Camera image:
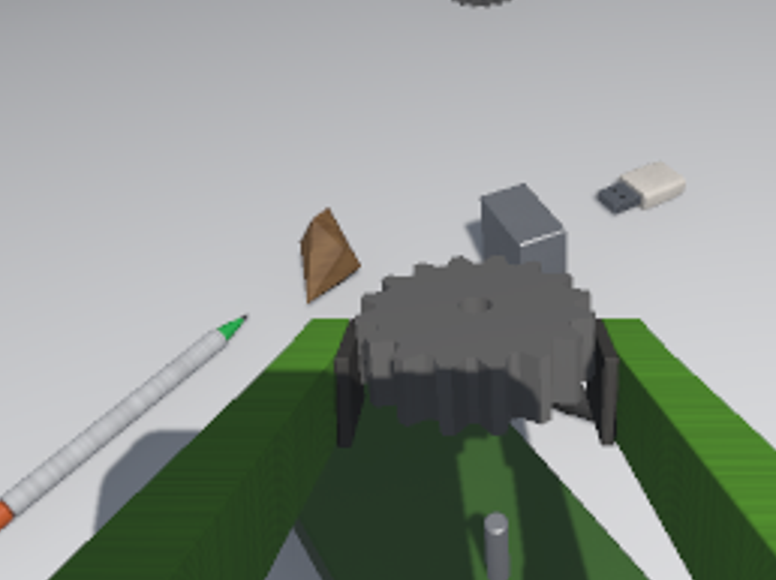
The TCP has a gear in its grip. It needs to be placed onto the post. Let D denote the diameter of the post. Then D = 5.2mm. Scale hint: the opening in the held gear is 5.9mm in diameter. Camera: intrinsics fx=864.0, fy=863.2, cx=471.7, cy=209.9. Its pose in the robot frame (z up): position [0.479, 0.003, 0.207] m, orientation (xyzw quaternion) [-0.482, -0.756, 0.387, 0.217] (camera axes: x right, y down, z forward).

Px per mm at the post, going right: 4.7
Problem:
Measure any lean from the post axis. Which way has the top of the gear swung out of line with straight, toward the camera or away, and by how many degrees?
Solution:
Away from the camera, 15.6°
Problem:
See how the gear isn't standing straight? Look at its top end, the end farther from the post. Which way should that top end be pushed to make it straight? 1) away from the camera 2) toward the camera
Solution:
2
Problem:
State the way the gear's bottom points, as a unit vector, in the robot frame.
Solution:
[0.25, 0.11, -0.96]
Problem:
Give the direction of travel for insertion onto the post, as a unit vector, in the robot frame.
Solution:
[0.00, 0.00, -1.00]
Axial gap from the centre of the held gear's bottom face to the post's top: 50.1 mm
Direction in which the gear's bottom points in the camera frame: [0.04, 0.93, 0.37]
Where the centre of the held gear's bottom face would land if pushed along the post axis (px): (486, 526)
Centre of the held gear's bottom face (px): (477, 365)
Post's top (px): (495, 521)
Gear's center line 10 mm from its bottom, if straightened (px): (474, 325)
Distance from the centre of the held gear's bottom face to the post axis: 2.3 mm
